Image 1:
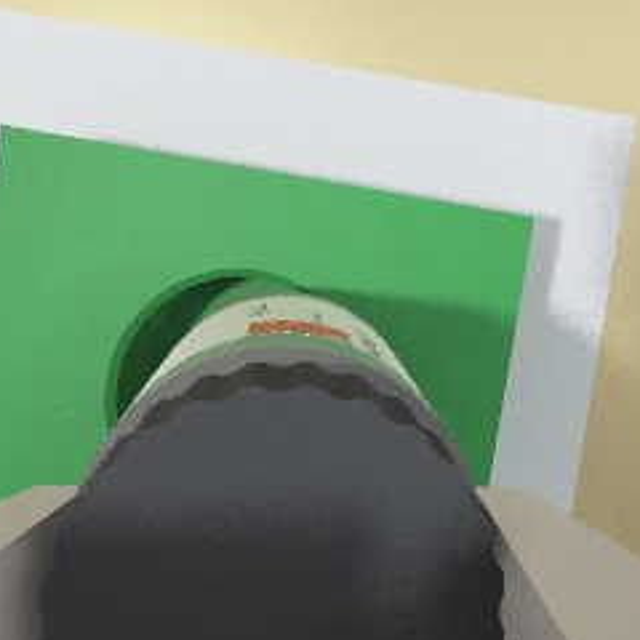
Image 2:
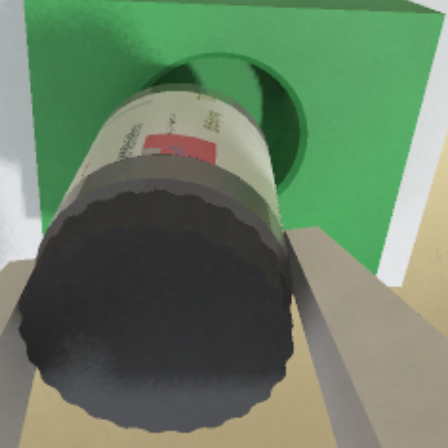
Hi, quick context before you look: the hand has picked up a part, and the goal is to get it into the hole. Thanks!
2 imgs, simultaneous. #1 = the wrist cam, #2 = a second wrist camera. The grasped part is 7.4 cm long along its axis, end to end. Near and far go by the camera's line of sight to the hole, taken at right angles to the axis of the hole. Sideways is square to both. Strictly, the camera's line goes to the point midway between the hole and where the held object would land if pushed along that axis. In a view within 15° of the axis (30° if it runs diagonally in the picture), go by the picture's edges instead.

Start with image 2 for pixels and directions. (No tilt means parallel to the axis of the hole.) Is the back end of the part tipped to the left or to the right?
left
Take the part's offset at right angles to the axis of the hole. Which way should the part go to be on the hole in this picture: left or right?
right
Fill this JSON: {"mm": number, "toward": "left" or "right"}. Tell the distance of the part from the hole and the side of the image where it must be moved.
{"mm": 11.4, "toward": "right"}
